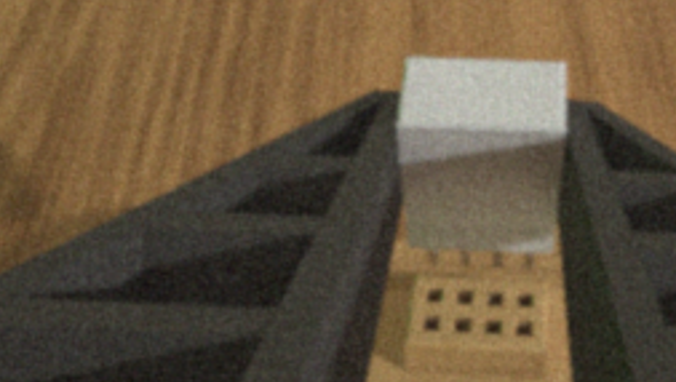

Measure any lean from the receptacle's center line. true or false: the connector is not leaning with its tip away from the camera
false
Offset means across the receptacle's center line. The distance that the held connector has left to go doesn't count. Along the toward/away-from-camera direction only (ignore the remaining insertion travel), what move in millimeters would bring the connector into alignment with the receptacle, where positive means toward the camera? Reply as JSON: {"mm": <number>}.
{"mm": 3.5}
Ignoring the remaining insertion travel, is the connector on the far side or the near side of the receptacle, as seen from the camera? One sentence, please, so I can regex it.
It is on the far side.
